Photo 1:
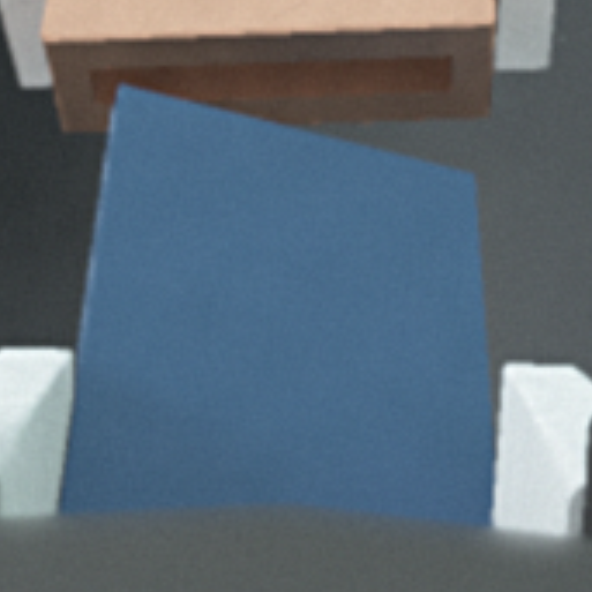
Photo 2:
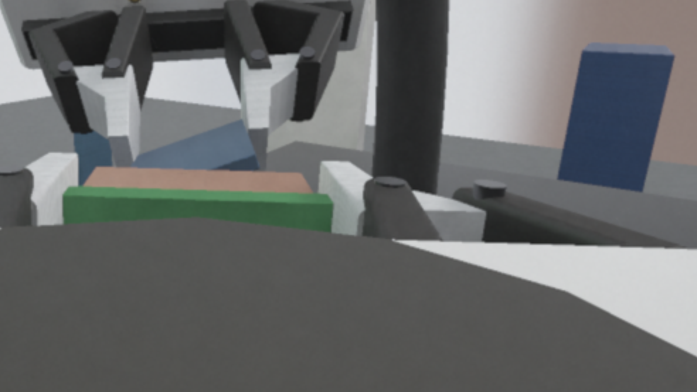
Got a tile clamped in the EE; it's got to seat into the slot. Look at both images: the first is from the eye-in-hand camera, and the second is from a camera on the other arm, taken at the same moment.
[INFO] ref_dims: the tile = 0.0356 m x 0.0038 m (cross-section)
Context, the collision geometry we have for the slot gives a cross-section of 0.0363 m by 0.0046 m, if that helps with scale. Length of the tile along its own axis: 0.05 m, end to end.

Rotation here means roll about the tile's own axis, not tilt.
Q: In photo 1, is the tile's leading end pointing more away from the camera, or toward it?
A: Away
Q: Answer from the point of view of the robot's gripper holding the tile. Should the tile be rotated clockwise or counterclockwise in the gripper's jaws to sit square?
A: Counterclockwise
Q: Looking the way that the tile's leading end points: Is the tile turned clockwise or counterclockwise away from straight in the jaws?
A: Clockwise
